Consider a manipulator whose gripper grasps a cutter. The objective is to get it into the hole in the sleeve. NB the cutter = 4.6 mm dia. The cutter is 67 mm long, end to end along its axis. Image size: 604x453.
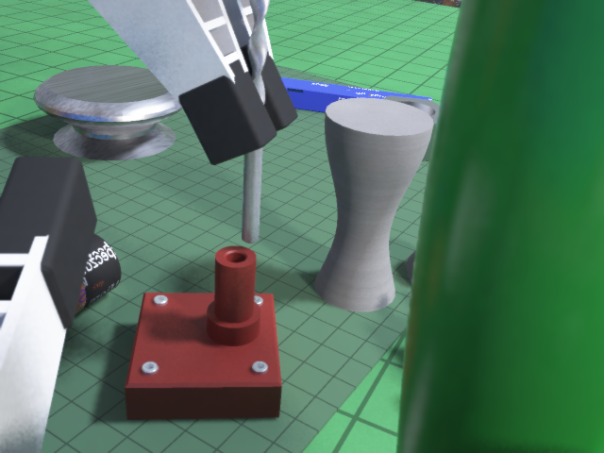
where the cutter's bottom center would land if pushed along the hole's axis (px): (249, 245)
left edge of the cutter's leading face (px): (243, 239)
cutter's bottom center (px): (250, 239)
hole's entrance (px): (235, 256)
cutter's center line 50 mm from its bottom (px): (257, 55)
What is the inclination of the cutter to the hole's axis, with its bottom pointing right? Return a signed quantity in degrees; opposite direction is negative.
0
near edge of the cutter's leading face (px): (249, 243)
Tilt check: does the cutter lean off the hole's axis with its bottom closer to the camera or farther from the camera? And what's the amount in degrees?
farther, 1°
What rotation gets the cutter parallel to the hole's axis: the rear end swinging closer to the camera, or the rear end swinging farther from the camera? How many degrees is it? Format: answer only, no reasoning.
farther, 1°
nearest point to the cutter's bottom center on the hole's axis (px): (236, 250)
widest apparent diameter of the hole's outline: 20 px
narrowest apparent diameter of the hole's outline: 11 px
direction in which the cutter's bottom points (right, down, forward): [-0.08, 0.86, 0.50]
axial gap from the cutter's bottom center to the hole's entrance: 1.8 mm
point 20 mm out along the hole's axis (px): (238, 187)
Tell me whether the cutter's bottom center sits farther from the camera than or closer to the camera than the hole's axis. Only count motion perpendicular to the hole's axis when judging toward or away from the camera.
farther
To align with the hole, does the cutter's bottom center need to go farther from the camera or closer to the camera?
closer
